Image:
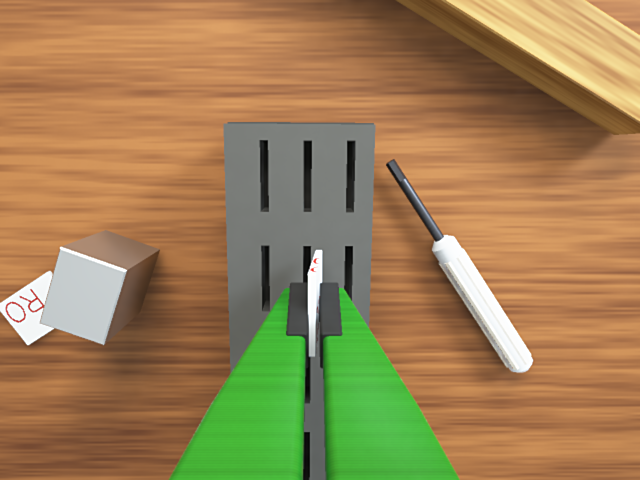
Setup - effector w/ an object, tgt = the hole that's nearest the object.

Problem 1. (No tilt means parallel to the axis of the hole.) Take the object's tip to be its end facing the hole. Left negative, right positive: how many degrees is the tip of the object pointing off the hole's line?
4°
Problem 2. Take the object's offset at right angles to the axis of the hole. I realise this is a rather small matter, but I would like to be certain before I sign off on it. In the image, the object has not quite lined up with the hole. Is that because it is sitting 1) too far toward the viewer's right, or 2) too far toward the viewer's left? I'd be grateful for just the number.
1
